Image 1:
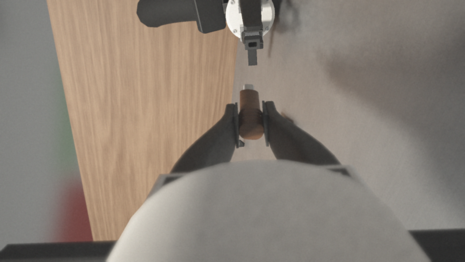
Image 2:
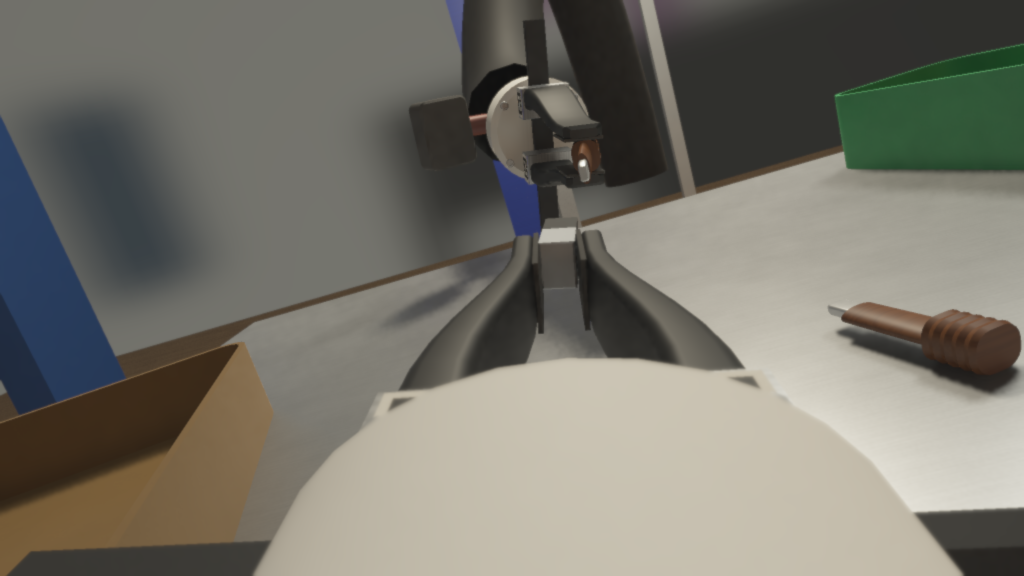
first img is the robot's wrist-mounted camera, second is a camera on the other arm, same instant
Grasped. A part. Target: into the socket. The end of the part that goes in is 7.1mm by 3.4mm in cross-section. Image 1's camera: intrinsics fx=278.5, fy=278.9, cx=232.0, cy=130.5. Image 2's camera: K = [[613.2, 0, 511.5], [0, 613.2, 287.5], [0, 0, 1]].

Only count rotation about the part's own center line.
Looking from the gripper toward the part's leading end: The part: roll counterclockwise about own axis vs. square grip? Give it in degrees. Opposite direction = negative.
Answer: -8.6

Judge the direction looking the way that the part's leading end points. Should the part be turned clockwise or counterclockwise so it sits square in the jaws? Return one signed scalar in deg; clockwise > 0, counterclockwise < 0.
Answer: -8.6

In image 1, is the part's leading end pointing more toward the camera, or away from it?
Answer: Away
